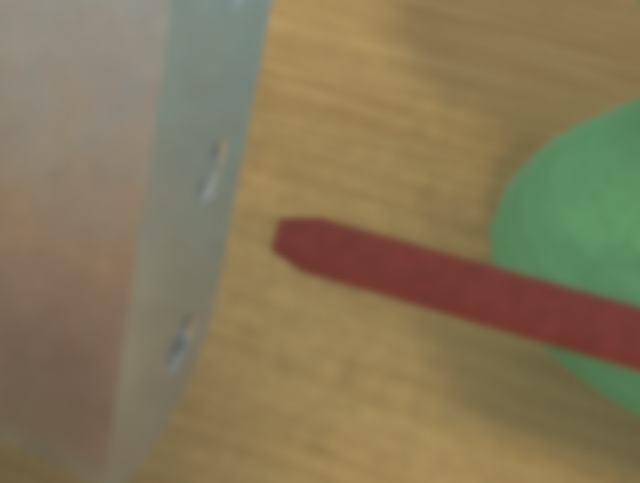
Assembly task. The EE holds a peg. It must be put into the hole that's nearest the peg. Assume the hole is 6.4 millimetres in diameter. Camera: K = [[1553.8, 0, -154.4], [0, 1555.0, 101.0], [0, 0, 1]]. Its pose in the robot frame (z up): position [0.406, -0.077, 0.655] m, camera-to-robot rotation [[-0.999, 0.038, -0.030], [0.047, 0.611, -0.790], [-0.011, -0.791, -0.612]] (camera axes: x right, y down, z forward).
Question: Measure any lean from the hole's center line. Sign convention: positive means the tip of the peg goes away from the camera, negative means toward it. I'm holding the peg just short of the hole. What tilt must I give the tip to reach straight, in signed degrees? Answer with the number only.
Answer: 6

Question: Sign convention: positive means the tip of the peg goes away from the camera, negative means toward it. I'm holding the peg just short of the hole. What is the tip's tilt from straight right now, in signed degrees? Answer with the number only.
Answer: -6

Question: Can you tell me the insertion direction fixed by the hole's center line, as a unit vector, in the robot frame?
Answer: [0.81, -0.59, 0.00]

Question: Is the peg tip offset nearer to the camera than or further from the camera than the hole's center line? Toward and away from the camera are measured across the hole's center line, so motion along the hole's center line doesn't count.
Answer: further

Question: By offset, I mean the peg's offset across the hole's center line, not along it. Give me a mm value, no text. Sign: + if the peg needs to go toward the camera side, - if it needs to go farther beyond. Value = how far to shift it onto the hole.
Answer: 2.5

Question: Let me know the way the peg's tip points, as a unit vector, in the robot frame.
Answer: [0.88, -0.47, 0.00]

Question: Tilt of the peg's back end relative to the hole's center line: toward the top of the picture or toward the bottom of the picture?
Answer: up

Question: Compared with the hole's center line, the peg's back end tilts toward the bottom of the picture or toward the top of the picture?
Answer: up

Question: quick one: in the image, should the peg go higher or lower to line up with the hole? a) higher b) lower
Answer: a

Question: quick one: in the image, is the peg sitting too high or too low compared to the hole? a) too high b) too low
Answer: b
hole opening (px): (210, 172)
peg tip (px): (275, 234)
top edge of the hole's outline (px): (222, 141)
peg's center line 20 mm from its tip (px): (499, 299)
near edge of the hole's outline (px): (203, 169)
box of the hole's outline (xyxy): [196, 141, 224, 204]
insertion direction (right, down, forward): [-0.84, -0.33, 0.44]
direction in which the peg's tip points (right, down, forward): [-0.90, -0.26, 0.35]
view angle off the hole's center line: 77°
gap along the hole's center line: 7.1 mm
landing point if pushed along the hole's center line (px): (203, 207)
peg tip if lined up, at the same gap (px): (283, 200)
